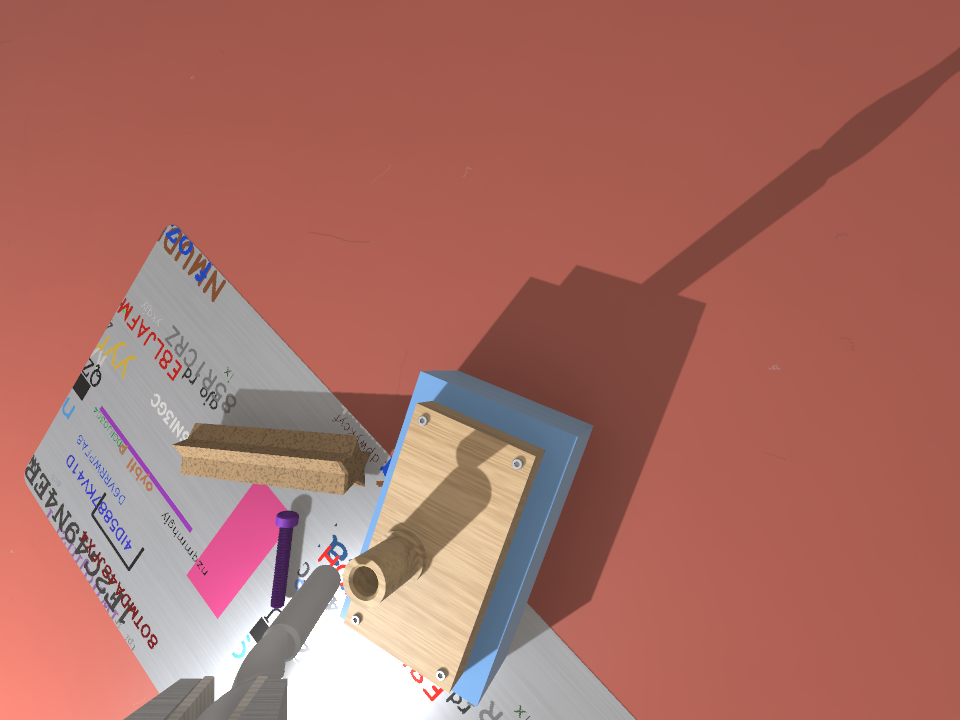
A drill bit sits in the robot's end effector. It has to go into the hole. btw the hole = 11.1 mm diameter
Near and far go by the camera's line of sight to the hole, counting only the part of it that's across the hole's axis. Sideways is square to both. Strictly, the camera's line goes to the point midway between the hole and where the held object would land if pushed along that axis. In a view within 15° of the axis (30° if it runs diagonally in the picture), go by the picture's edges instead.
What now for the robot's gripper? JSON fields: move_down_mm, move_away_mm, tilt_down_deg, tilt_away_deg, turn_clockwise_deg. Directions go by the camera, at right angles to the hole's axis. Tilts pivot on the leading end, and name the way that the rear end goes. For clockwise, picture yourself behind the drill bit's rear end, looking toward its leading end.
{"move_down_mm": 8.3, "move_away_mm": -7.1, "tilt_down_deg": -12, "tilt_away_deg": 17, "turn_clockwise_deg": 0}
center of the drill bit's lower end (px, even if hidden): (326, 578)
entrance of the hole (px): (363, 582)
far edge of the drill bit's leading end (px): (316, 585)
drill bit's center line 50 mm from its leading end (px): (269, 659)
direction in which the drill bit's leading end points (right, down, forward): [0.00, 0.00, 1.00]
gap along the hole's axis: 7.6 mm
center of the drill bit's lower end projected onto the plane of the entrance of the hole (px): (339, 570)
